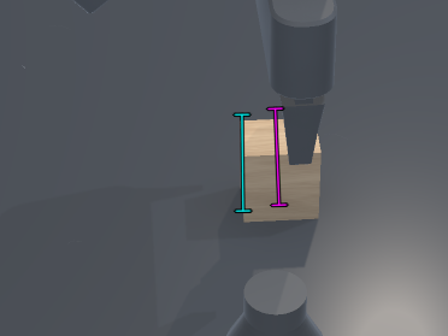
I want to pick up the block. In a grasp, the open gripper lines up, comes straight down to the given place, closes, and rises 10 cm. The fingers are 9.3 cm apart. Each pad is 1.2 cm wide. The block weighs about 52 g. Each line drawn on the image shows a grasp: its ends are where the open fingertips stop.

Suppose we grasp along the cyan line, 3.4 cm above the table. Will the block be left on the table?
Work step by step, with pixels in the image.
Open fingertips: (243, 210) and (241, 114)
Way in: clear.
The fingers overlap it by 1.9 cm from their tips.
Width at the pads: 3.4 cm
Once gripped, the pads press on it head-on.
Weight: about 52 g
Center of mass: (279, 170), 2.2 cm horizontally from the middle of where it's gripped
The pads can hold that.
Answer: No.
